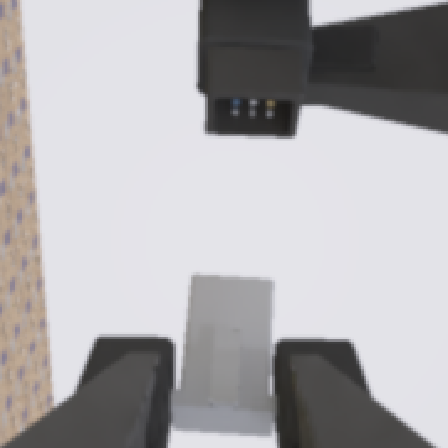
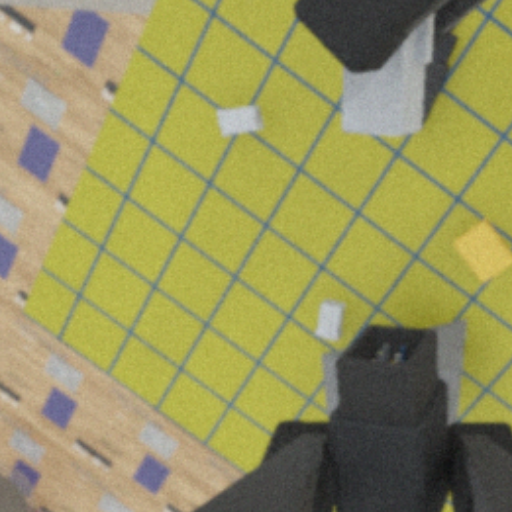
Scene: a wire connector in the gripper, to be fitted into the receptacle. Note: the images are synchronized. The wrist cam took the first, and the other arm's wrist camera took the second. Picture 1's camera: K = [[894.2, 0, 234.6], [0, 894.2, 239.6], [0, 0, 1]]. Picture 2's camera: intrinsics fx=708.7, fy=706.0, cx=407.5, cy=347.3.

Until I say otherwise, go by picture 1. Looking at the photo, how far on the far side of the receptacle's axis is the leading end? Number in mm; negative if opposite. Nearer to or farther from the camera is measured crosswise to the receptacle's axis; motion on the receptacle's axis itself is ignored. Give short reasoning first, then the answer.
Picture 1: leading end at (232, 289), receptacle at (252, 116)
Picture 2: leading end at (383, 131), receptacle at (388, 343)
Let g be the gap along the axis, d the offset away from picture 1's camera, and s the offset to the right in picture 1
s ≈ -2.6 mm
In picture 1 it looks 22.0 mm out along the axis: 0.8 g + 0.61 d + 0.01 s = 22.0
In picture 2 it looks 0.4 mm across the axis (right is positive): -0.97 d - 0.26 s = 0.4
Solving: g = 27.3 mm, d = 0.3 mm
=> 0.3

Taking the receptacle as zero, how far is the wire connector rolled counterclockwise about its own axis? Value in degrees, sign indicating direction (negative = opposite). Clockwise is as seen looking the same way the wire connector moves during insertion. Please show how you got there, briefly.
Across its leading end, its midline runs from (191, 287) to (273, 292)
Matched to the receptacle, that would run from (191, 286) to (273, 293)
So it's rolled about 2° counterclockwise
=> 2

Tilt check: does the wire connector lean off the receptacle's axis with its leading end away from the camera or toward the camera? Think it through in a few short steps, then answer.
If it were straight, the wire connector would be seen about 64° from end-on
It's seen about 60° from end-on
Its rear end leans 64 - 60 = 4° toward the camera, so its leading end points away from the camera
=> away

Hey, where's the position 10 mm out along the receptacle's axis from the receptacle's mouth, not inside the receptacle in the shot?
(252, 175)

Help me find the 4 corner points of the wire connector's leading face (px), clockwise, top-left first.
(190, 272), (274, 277), (271, 306), (192, 301)

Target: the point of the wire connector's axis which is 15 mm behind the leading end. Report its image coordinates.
(224, 399)

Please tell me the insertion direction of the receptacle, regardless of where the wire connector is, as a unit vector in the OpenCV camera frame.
[0.01, -0.87, 0.49]

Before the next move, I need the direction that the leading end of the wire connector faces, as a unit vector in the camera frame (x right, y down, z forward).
[0.06, -0.84, 0.54]

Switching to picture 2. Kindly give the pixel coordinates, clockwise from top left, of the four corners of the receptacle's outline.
(373, 326), (428, 331), (405, 363), (345, 357)

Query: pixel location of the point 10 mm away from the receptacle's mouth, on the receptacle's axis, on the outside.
(385, 273)

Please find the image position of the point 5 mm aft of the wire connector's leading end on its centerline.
(384, 88)

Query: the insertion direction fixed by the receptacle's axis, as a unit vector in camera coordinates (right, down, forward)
[0.02, 0.92, 0.40]

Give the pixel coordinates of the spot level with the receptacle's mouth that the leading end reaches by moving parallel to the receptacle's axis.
(391, 336)

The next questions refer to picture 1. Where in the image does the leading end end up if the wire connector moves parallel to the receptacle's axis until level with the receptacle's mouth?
(234, 117)

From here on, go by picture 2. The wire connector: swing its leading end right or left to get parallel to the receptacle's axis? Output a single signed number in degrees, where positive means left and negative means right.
-4

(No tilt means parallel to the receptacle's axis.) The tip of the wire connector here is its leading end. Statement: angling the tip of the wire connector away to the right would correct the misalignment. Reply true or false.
true
